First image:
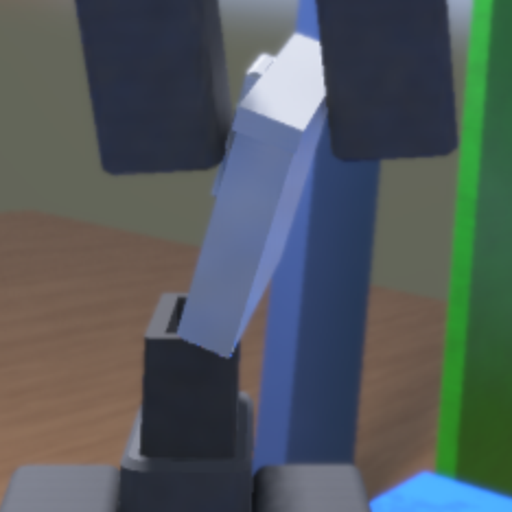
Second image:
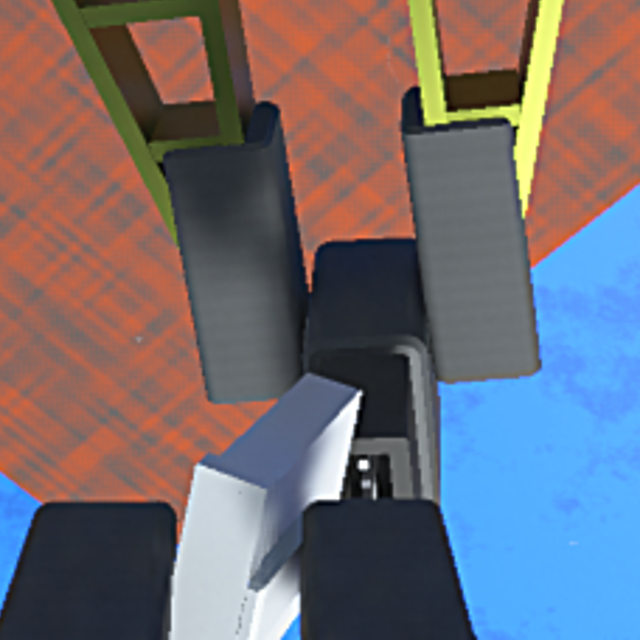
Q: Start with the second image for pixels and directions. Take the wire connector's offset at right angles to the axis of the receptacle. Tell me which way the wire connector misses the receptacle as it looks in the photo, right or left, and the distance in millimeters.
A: Left, 4.5 millimeters
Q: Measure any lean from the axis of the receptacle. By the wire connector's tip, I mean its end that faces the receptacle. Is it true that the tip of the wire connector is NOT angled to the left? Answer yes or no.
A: yes
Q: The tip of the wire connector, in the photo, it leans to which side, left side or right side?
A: right
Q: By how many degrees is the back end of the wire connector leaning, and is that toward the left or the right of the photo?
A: 17°, toward the left.
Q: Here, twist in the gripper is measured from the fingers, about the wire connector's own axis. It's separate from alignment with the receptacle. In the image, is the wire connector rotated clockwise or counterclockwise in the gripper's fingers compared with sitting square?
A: clockwise
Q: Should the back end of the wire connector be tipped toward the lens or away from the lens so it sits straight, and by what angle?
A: Away from the lens, 23°
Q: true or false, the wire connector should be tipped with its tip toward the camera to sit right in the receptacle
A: true
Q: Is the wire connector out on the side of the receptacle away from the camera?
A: No
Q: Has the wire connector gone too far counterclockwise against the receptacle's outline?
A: No
